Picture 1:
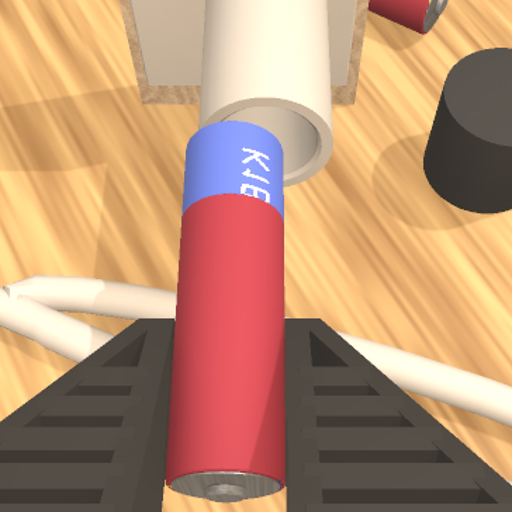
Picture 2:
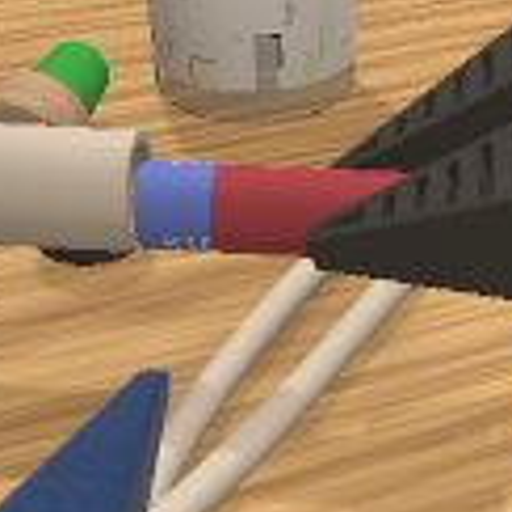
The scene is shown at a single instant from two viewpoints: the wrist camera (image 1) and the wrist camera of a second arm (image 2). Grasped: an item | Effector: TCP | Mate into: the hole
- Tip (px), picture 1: (234, 153)
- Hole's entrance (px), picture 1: (265, 147)
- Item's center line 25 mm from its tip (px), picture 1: (230, 302)
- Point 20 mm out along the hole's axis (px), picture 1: (264, 262)
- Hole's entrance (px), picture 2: (141, 191)
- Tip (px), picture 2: (142, 204)
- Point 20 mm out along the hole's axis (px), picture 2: (260, 197)
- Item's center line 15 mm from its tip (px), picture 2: (232, 209)
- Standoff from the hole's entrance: 1 mm
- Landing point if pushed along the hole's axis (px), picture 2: (135, 204)
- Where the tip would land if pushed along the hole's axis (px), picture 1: (235, 146)
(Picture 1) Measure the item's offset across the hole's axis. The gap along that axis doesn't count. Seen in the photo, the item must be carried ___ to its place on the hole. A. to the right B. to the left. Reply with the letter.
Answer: A
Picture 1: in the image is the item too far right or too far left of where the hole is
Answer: too far left
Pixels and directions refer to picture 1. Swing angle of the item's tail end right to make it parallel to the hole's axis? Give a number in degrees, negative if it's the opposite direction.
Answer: 0
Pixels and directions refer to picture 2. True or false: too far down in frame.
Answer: True
